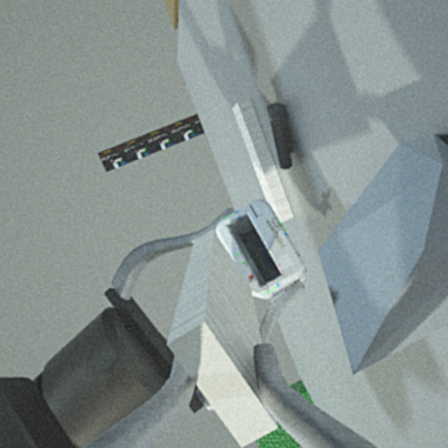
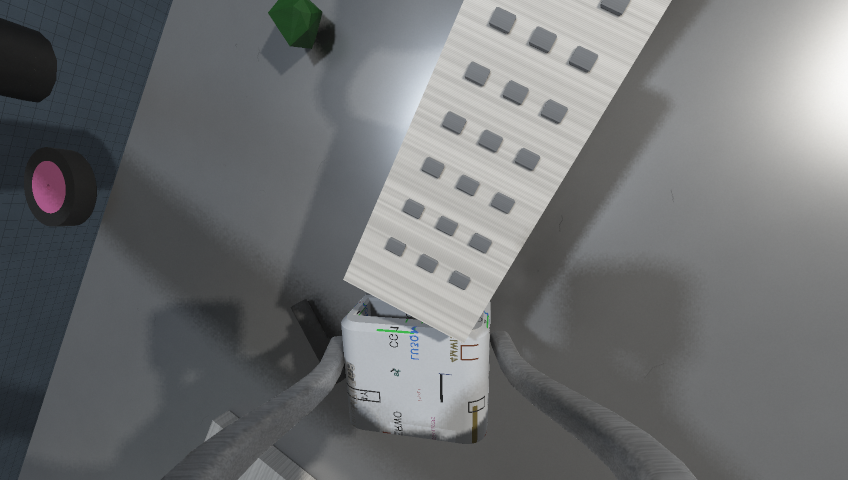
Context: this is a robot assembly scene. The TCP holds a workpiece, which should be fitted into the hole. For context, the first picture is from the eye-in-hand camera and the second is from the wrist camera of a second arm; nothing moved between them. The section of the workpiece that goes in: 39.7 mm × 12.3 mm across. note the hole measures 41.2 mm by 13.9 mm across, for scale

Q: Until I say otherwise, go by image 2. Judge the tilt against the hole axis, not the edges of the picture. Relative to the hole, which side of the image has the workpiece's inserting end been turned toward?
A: Left
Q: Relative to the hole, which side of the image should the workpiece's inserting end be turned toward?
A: Right
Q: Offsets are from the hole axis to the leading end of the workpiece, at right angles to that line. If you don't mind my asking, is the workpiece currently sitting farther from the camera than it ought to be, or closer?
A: closer
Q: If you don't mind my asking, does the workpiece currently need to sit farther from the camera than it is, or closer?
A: farther
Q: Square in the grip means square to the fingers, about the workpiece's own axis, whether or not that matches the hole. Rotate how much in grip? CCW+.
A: -31°
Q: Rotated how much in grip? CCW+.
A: +31°
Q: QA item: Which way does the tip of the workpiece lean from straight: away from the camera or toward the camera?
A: The tip leans 8° away from the camera.
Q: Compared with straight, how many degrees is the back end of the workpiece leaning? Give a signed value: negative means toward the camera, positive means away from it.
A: -8°
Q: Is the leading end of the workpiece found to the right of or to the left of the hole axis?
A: Left
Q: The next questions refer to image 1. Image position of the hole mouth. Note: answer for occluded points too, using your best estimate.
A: (253,248)
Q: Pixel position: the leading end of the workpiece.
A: (223,264)
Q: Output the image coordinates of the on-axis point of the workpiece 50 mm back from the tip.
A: (223,298)
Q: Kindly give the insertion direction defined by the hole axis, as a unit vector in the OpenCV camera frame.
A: [0.21, 0.18, 0.96]
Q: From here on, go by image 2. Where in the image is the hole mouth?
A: (417,309)
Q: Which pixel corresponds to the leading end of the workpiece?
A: (407,302)
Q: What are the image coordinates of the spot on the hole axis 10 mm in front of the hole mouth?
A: (416,283)
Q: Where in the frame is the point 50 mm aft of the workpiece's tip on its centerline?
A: (485,151)
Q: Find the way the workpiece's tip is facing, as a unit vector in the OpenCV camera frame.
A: [-0.42, 0.85, 0.32]
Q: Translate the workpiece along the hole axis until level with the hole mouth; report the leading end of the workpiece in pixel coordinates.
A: (408,334)
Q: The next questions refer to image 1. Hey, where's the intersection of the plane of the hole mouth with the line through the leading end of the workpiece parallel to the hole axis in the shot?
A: (227,266)
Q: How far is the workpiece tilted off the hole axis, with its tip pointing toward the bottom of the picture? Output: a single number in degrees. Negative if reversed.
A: -24
